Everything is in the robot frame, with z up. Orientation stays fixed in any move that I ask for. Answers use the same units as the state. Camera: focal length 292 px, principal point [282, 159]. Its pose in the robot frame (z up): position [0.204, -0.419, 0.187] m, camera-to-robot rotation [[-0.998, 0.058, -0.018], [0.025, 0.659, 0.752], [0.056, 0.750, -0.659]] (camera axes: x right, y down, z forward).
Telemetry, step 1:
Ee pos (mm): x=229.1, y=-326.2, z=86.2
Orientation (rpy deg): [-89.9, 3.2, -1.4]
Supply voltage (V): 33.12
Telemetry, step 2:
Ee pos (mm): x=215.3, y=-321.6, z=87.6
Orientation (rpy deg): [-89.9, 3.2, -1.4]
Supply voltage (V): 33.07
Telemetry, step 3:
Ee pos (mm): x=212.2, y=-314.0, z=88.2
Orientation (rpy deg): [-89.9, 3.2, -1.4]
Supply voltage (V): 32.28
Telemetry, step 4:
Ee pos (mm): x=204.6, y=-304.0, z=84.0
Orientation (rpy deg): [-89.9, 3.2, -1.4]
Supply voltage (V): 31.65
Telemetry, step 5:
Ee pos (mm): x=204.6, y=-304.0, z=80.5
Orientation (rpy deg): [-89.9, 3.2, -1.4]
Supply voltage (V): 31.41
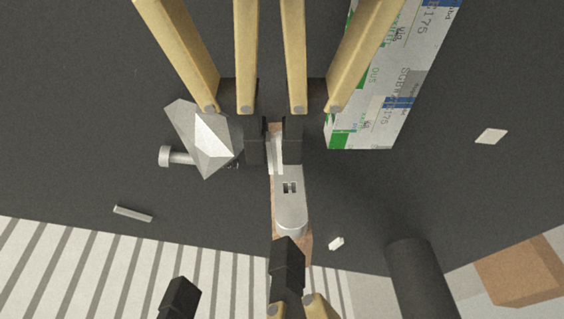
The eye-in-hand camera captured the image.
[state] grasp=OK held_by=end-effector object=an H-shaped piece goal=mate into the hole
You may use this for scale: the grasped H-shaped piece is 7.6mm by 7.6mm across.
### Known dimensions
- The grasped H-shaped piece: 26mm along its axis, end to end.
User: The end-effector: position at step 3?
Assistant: x=212.2, y=-314.0, z=88.2

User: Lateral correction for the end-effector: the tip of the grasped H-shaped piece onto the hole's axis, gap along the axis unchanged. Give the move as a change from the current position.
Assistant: x=-7.9, y=0.0, z=-3.1

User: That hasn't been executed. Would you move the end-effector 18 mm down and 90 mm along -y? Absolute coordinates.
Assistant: x=204.6, y=-394.0, z=62.5
